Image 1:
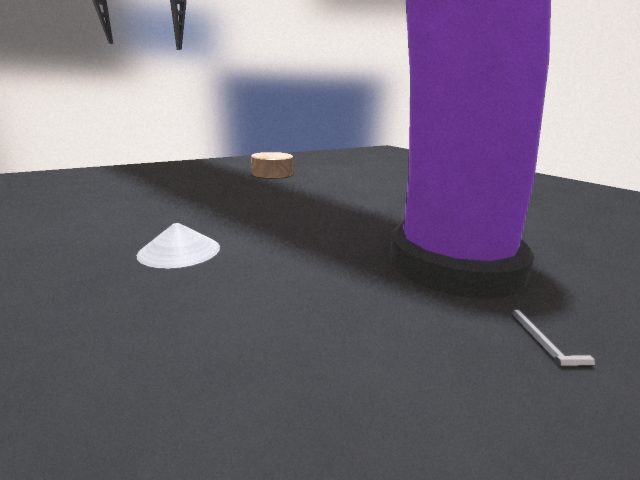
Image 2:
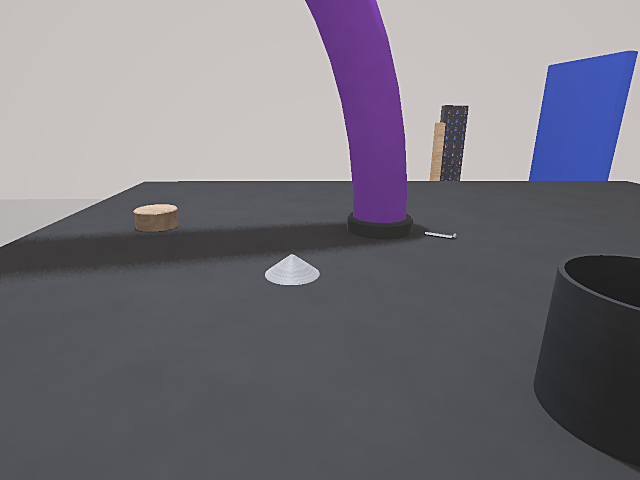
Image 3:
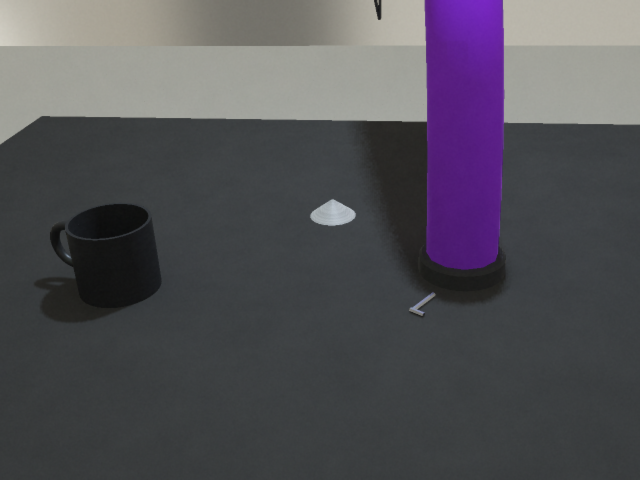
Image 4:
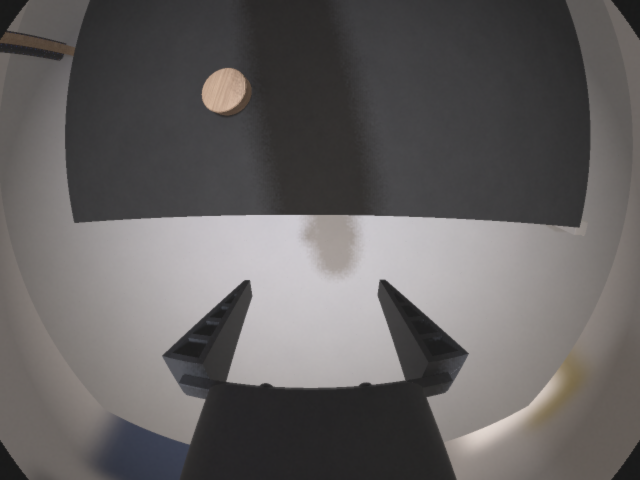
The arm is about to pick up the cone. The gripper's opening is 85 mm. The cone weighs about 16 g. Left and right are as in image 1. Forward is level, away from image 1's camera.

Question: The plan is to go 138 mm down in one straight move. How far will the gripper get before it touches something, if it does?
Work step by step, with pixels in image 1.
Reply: Path of the gripper's tip: [146, 46] to [160, 146]
Height above the table: 159 mm to 21 mm
Nothing is in the way.
Answer: All the way
